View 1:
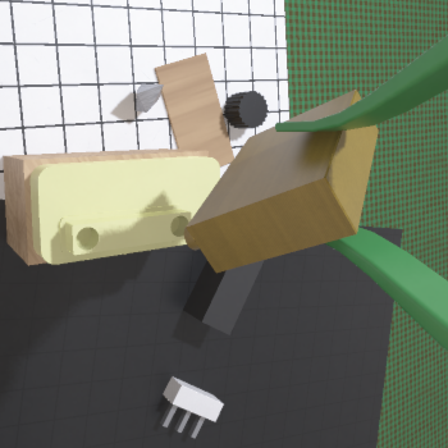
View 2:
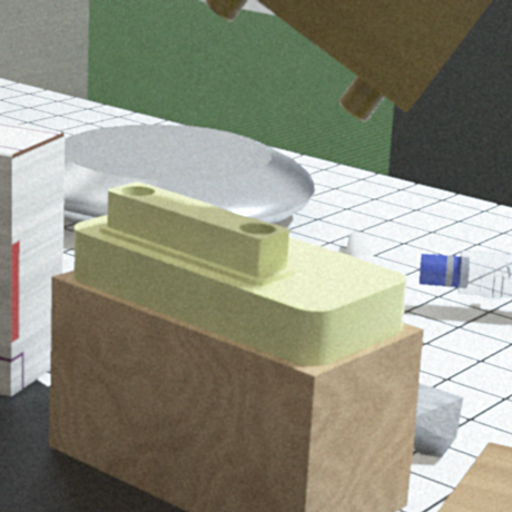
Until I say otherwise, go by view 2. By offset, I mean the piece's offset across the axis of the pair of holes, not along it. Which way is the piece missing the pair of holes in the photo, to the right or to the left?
It's missing it to the right.

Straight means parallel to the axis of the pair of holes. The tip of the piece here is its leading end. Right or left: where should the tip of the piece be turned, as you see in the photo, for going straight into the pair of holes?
right

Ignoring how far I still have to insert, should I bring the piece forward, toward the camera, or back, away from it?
I should bring it forward.

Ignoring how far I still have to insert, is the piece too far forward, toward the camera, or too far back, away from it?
It's too far back.

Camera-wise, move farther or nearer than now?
Nearer
